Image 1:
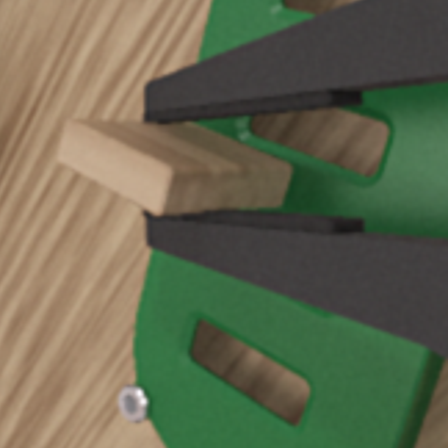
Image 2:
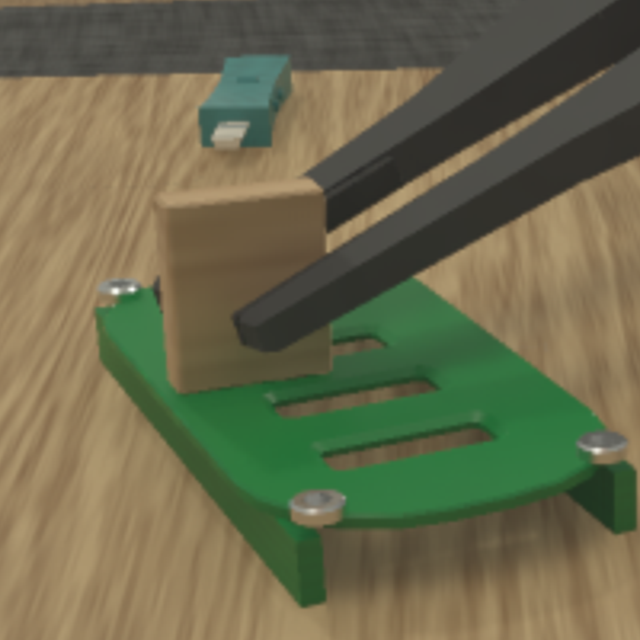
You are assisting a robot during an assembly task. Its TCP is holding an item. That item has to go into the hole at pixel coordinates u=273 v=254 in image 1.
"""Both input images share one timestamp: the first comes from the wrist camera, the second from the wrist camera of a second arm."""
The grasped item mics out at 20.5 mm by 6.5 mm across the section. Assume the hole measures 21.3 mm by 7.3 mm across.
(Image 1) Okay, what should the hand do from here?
Move the item 14 mm toward the bottom of the picture and 6 mm toward the viewer. Then guide it straight in.
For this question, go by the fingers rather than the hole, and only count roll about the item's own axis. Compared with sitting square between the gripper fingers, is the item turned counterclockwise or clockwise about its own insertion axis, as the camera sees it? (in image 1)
Clockwise
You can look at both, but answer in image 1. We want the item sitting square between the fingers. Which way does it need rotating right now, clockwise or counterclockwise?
It needs rotating counterclockwise, by 21°.
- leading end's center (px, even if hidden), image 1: (231, 162)
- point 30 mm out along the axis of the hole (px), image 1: (120, 272)
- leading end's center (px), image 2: (251, 377)
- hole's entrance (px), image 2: (356, 390)
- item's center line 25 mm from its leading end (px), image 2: (239, 193)
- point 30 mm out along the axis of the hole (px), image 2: (342, 166)
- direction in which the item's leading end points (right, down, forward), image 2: [-0.03, 0.93, 0.37]
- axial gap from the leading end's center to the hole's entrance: 0 mm
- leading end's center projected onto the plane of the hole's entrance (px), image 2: (251, 379)
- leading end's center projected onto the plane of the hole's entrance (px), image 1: (233, 162)
